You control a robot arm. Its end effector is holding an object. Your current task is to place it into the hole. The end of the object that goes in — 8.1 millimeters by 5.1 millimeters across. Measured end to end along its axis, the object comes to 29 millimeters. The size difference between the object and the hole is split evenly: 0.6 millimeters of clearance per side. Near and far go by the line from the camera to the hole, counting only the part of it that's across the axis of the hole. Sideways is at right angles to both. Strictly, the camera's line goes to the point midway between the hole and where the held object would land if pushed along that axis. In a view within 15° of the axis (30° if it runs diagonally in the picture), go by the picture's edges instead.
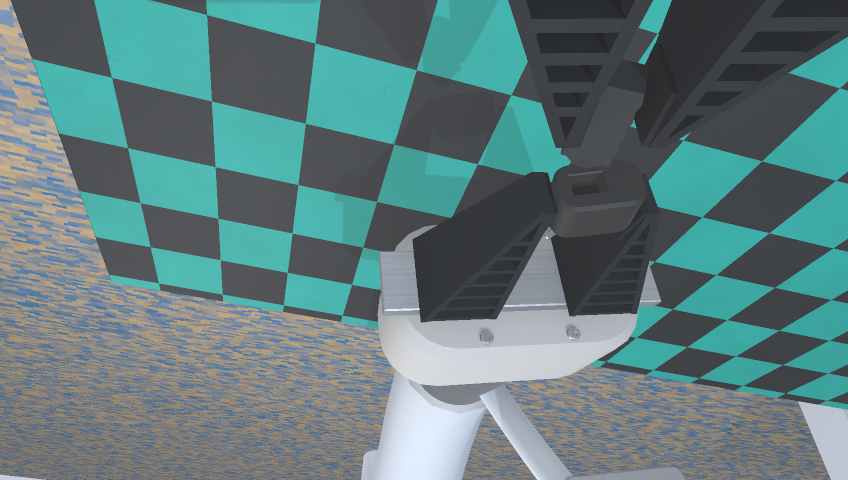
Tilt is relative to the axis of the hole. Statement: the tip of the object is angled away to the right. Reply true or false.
false

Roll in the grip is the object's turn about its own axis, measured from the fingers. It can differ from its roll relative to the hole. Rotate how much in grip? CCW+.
+20°

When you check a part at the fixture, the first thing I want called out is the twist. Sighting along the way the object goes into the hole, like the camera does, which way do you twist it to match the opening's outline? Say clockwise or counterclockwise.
counterclockwise

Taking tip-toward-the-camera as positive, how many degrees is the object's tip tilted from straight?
4 degrees

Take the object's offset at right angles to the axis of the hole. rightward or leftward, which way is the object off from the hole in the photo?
leftward

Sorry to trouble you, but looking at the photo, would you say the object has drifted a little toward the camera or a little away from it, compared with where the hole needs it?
toward

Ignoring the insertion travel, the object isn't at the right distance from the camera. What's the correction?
Move it farther from the camera.
